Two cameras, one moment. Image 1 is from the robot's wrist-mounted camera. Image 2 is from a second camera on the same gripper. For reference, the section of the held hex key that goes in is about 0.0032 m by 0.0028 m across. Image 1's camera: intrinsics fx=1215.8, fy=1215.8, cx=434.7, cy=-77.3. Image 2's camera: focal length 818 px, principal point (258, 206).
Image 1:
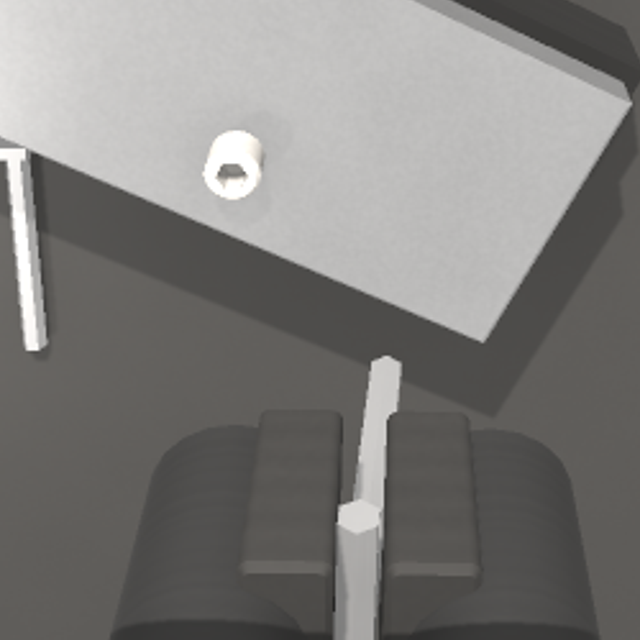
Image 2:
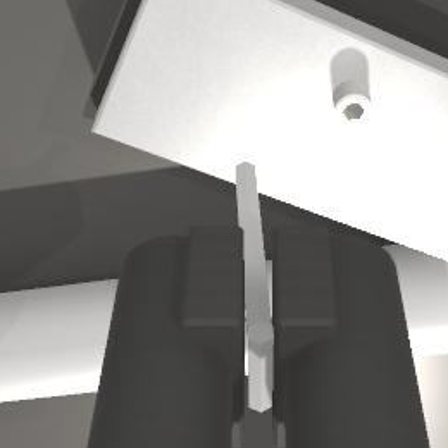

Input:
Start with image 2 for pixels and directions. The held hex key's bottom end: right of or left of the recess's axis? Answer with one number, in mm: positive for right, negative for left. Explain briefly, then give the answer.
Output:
Tip at (244, 169), recess at (353, 111)
Gap along the axis ≈ 24.3 mm
Pushed straight in, it lands at (246, 79)
Its miss has a component of 103.9 px left
Scale that way ≈ 6.13 px/mm
Offset = 103.9 / 6.13 = 16.9 mm
So: -16.9
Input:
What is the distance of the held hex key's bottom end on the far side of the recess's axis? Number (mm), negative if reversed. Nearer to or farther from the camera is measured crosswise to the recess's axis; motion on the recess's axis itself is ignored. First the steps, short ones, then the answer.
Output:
Image 2: tip at (244, 169), recess at (353, 111)
Image 1: tip at (386, 368), recess at (231, 176)
Let g be the gap along the axis, d the offset away from image 2's camera, and s the offset to the right in image 2
s ≈ -17.0 mm
In image 2 it looks 5.2 mm out along the axis: 0.55 g + 0.83 d + 0.09 s = 5.2
In image 1 it looks 14.1 mm out along the axis: 0.51 g - 0.82 d + 0.27 s = 14.1
Solving: g = 24.1 mm, d = -7.8 mm
So: -7.8
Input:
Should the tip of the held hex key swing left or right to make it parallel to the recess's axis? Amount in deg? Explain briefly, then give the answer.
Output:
Tip at (244, 169)
30 mm back along its center line: (260, 337)
If it were straight, that would be at (241, 332)
The difference has a component of 17.6 px right
At about 9.05 px/mm, that's 17.6 / 9.05 = 1.9 mm
Its back end leans asin(1.9 / 30) = 4° that way, so its tip points left
So: 4° right
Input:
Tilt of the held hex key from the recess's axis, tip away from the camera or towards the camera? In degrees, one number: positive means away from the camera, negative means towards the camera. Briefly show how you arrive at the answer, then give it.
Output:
If it were straight, the held hex key would be seen about 37° from end-on
It's seen about 38° from end-on
Its back end leans 38 - 37 = 1° away from the camera, so its tip points towards the camera
So: -1
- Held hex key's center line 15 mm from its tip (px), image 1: (373, 482)
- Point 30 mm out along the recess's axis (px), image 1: (188, 347)
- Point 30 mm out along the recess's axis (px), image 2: (373, 230)
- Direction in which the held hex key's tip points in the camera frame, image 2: [-0.07, -0.65, 0.75]
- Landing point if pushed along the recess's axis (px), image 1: (387, 229)
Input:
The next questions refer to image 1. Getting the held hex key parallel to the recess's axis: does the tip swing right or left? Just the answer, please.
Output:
Left
